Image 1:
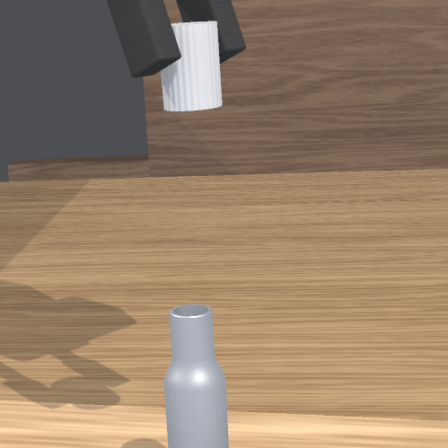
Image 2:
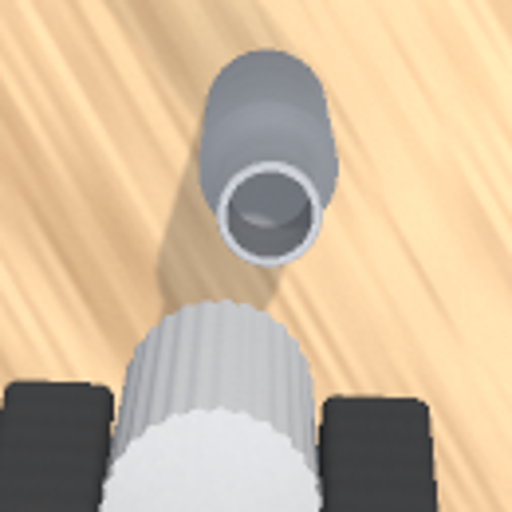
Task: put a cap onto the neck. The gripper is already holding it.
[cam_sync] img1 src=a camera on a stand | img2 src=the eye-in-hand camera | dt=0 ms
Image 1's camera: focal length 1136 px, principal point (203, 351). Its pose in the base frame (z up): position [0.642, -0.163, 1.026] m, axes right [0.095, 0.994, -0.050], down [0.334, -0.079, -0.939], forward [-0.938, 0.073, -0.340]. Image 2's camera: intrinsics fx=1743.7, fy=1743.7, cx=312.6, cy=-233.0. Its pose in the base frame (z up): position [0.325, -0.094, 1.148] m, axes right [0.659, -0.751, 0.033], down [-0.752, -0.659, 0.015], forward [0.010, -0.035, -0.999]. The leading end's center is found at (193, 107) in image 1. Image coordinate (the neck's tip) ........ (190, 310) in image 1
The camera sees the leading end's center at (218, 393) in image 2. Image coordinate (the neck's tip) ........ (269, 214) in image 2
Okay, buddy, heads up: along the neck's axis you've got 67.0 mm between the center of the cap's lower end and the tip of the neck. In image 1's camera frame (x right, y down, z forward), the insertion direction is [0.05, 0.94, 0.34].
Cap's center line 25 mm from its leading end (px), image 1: (187, 26)
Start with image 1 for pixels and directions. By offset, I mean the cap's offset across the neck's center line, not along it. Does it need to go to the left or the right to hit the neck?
left
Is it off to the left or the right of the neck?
right
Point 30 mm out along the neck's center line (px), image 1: (185, 223)
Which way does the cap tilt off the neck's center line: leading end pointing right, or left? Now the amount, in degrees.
Right, 1°
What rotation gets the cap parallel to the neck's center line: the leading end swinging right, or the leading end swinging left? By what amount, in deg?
Left, 1°
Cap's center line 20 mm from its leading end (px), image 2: (212, 485)
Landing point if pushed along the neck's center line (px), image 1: (203, 306)
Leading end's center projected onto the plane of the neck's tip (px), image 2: (228, 210)
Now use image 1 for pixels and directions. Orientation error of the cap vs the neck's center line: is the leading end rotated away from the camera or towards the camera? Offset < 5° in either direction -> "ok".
ok
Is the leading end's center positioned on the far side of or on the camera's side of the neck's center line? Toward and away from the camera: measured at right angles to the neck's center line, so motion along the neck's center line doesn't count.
Far side
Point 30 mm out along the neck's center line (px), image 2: (271, 282)
